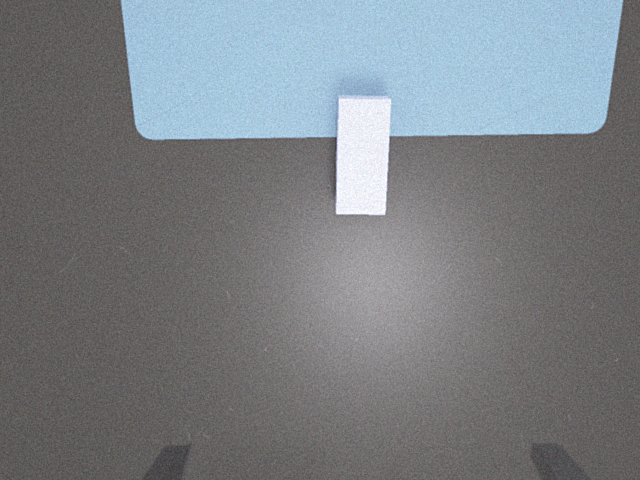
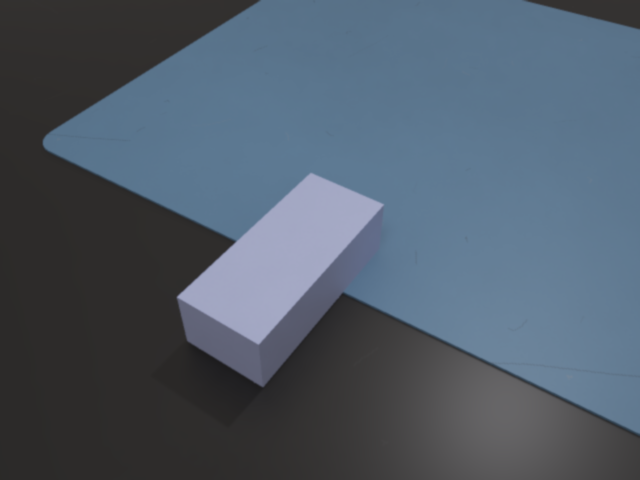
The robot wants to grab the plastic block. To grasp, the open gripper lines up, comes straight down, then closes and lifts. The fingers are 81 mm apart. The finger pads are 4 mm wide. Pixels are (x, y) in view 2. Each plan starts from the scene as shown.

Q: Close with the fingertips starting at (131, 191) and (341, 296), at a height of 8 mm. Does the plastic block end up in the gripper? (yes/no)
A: yes

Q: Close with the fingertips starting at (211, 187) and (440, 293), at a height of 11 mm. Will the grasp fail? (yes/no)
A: no

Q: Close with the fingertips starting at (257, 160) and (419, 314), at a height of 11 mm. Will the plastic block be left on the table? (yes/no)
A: no

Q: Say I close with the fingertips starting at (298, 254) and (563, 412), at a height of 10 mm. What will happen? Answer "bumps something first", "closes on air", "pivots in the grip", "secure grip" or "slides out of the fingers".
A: bumps something first

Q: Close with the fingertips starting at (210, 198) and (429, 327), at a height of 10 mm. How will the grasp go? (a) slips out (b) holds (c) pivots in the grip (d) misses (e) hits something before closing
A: b

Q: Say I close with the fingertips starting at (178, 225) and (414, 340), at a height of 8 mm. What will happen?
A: It's held firmly, and lifts cleanly.

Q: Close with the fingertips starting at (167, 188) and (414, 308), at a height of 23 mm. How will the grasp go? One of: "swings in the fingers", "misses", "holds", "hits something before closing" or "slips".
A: misses

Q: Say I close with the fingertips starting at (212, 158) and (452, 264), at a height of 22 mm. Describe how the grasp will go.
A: The fingers miss it, and close on air.

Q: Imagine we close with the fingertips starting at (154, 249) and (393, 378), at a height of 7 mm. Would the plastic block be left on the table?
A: No.
